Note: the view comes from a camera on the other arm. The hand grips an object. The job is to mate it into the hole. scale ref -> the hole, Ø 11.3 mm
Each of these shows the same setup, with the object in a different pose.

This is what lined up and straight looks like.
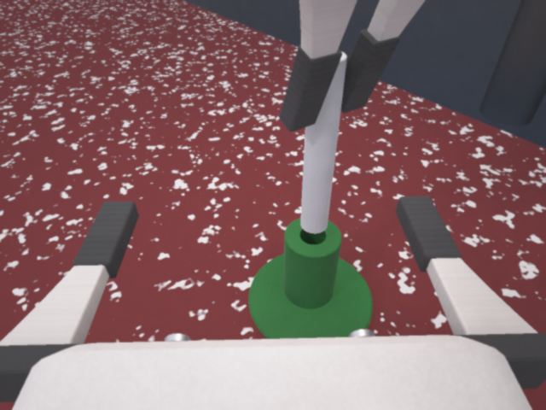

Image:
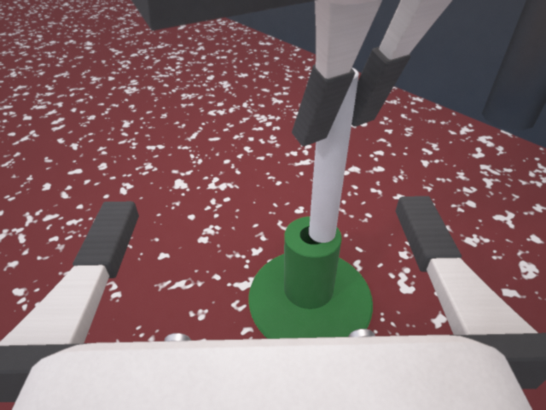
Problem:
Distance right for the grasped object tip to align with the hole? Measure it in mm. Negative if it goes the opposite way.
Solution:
-4
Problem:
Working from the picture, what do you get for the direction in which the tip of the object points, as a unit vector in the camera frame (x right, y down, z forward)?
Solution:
[0.01, 0.75, 0.66]

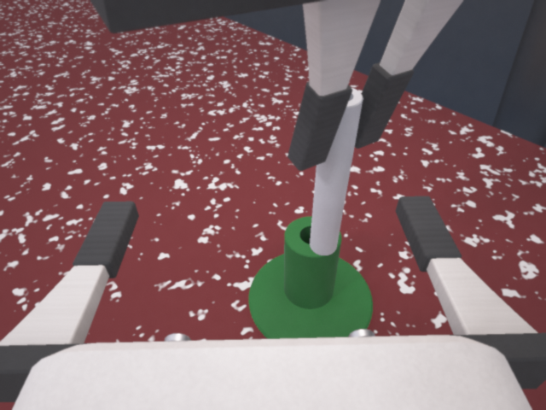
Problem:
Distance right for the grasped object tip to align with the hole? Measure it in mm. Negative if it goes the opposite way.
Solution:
-5
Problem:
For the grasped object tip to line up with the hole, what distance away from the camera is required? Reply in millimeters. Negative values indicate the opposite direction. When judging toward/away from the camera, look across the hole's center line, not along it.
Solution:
5
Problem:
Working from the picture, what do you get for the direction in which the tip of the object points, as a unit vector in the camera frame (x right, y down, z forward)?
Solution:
[0.02, 0.68, 0.74]
